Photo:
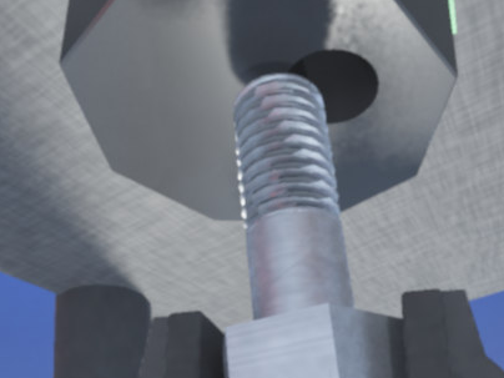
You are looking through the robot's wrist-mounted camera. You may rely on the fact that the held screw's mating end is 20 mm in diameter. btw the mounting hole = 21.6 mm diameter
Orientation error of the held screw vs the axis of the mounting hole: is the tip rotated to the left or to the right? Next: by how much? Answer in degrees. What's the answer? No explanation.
left, 5.9 degrees
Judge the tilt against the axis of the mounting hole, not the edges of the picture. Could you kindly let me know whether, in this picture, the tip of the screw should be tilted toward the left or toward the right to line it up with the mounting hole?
The tip should be tilted toward the right.
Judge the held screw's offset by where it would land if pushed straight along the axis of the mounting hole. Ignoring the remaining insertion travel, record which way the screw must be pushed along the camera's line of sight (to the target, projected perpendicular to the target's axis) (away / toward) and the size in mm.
Away, 2.9 mm
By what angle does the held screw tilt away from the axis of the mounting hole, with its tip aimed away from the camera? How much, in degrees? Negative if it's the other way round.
-0.7
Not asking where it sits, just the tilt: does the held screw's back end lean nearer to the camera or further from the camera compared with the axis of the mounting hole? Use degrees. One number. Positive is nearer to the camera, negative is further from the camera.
-0.7
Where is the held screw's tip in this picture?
(278, 107)
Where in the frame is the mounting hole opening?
(330, 89)
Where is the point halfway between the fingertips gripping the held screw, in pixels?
(311, 326)
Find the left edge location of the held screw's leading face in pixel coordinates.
(236, 111)
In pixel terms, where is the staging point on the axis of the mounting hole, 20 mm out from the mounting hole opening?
(333, 165)
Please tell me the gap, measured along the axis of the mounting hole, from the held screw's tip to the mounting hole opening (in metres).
0.0070 m
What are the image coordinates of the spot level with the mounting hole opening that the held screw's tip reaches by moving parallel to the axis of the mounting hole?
(278, 80)
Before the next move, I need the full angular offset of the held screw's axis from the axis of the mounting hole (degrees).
6.0 degrees
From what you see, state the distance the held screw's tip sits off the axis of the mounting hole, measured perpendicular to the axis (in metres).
0.0120 m
